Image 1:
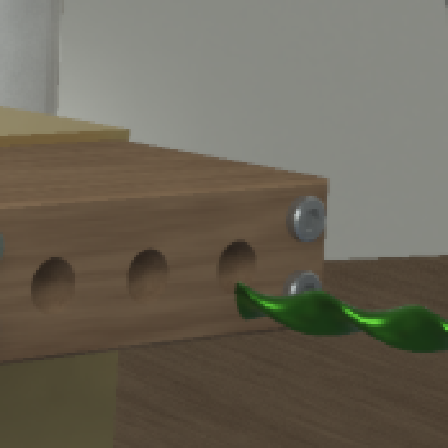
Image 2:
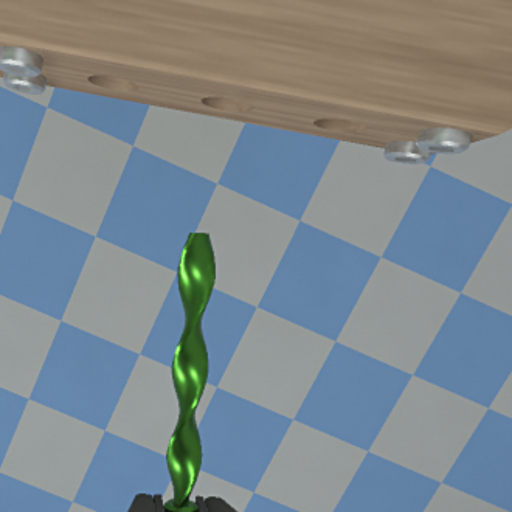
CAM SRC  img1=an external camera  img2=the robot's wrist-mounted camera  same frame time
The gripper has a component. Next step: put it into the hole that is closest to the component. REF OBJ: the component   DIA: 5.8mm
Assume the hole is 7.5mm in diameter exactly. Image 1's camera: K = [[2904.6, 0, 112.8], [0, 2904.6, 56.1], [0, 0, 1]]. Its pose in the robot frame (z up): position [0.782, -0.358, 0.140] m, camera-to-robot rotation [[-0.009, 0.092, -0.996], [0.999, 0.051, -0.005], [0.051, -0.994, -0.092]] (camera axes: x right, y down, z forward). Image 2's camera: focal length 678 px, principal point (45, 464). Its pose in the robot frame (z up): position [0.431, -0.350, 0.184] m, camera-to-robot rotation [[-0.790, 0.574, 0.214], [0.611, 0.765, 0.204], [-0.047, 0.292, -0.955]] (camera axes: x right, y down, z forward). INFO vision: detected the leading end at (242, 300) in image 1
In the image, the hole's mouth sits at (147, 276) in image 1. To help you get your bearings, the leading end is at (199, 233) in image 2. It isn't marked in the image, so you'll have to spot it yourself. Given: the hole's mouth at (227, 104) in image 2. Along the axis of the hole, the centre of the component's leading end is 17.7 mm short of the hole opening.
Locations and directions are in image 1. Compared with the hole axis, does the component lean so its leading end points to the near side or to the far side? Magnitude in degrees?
Near side, 9°
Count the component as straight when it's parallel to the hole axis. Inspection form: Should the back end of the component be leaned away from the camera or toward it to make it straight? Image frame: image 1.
The back end should be leaned 9° toward the camera.
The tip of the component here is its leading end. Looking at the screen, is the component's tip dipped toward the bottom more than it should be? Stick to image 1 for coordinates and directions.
Yes
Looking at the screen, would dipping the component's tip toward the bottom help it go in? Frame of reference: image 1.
No
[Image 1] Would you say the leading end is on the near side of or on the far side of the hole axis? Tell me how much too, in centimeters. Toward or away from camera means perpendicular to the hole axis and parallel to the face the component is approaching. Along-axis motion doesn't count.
Far side, 0.04 cm
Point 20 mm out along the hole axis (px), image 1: (253, 301)
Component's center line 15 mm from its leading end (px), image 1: (339, 316)
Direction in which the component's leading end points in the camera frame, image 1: [-0.78, -0.08, 0.62]
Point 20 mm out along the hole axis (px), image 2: (193, 249)
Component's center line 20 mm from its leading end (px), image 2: (190, 366)
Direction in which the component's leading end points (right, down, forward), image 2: [0.01, -0.96, -0.27]
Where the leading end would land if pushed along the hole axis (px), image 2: (228, 105)
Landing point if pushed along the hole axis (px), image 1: (149, 278)
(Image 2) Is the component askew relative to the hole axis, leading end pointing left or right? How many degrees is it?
Left, 10°
